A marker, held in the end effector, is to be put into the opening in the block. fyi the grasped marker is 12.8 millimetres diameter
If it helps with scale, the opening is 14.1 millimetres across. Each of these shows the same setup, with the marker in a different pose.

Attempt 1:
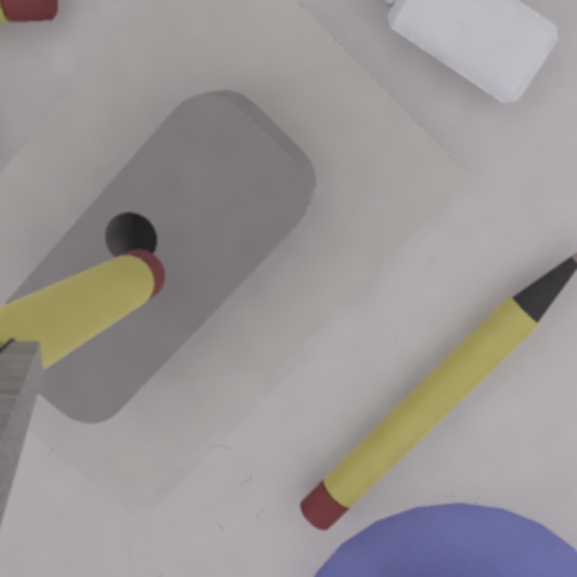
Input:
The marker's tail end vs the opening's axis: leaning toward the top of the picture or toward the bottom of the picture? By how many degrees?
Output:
Up, 4.6°
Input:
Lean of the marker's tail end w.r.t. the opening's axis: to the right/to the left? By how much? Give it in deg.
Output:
Left, 1.3°
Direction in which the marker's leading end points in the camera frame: [0.05, -0.23, 0.97]

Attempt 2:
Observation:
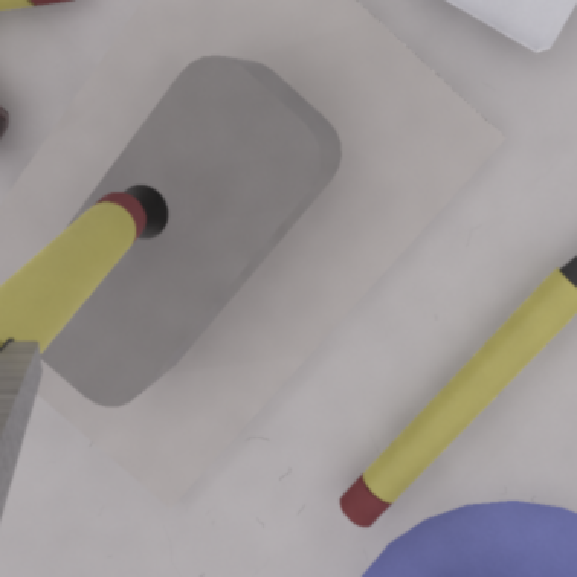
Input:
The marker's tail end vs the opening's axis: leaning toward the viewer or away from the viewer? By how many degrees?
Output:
Toward, 7.4°
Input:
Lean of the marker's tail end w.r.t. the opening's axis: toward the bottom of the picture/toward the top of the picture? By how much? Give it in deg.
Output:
Down, 8.9°
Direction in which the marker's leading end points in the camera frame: [0.00, -0.38, 0.93]

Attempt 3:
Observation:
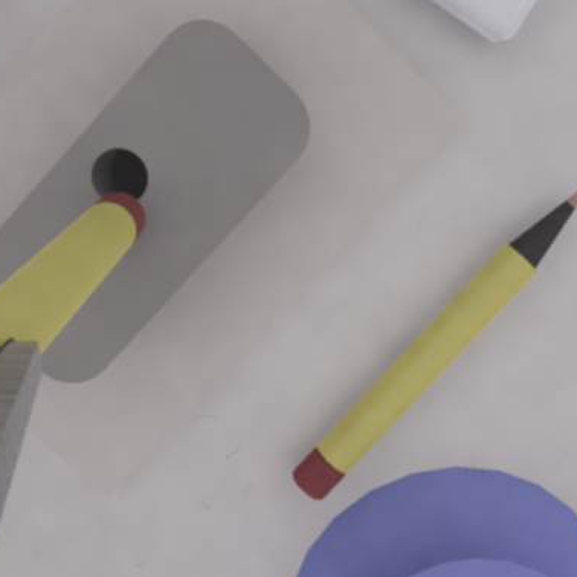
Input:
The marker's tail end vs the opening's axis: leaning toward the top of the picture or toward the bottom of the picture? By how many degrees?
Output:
Down, 7.6°
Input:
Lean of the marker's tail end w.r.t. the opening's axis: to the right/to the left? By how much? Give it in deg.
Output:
Left, 4.6°
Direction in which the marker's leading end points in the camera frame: [0.00, -0.38, 0.93]

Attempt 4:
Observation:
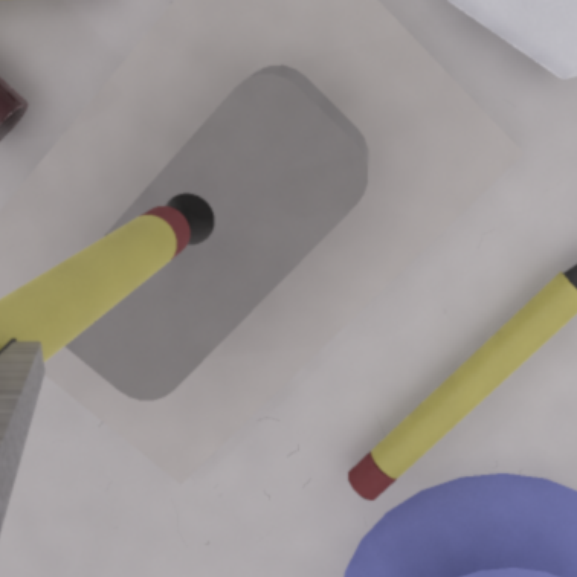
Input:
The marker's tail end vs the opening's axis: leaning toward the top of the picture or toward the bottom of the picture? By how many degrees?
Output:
Up, 1.6°
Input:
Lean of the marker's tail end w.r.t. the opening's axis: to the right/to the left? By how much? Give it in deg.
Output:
Left, 5.6°
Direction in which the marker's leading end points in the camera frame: [0.12, -0.34, 0.93]

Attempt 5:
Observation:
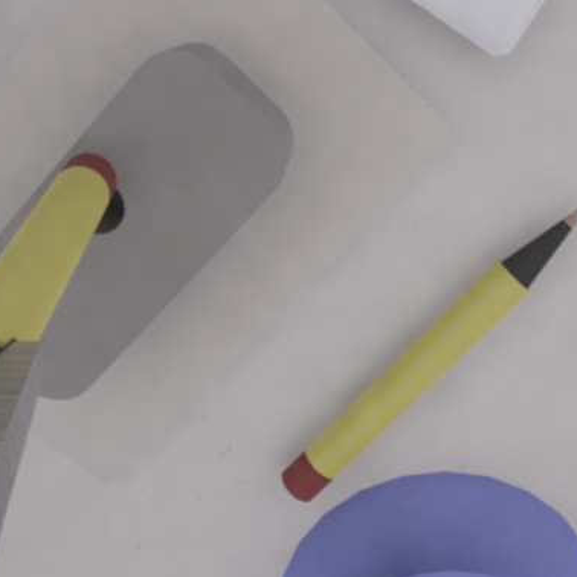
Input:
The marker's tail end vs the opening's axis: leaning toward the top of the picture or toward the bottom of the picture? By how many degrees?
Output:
Down, 6.0°
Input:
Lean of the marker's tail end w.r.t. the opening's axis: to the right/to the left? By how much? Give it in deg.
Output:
Right, 3.8°
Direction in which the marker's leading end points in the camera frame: [-0.07, -0.47, 0.88]
